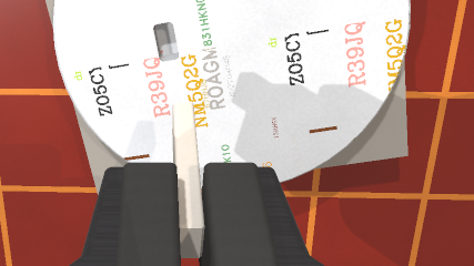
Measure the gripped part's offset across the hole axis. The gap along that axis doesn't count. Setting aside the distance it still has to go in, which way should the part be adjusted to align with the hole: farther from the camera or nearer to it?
Nearer
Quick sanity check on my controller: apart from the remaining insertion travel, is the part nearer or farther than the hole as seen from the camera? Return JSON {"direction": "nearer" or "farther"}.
{"direction": "farther"}
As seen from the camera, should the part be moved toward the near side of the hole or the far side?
near
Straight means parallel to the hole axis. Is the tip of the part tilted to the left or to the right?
The tip is tilted to the left.
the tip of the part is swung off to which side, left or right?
left
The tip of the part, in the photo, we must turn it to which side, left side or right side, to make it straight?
right
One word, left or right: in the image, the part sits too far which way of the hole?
right
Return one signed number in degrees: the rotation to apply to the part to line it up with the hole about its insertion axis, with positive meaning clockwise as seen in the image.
-12
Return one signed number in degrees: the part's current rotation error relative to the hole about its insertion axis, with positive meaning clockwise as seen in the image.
12
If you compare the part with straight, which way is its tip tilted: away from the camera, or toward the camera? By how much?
Toward the camera, 18 degrees
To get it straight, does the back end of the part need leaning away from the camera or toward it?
Toward the camera
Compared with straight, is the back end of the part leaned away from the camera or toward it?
Away from the camera
